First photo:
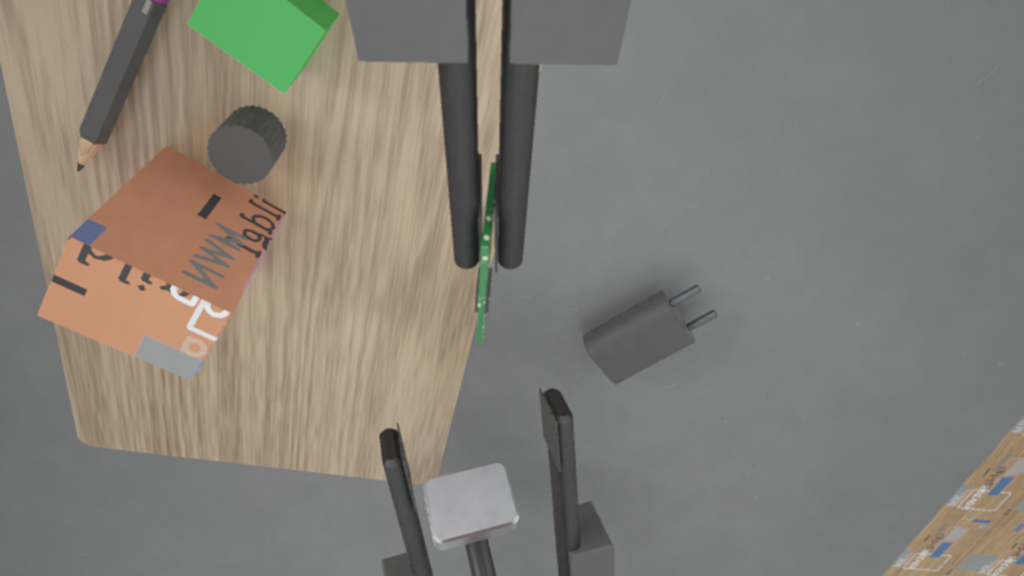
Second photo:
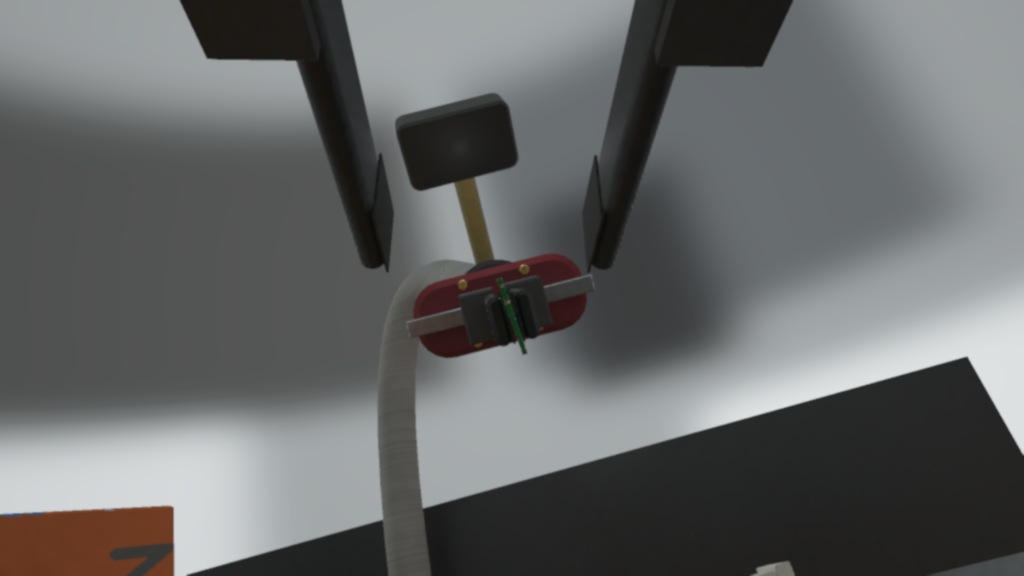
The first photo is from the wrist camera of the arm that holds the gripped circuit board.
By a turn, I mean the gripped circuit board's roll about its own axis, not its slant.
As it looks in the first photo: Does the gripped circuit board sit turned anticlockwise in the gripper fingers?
no

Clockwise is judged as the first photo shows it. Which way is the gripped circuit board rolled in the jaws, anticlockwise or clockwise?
clockwise

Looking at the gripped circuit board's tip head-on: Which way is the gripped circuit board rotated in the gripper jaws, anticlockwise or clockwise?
anticlockwise
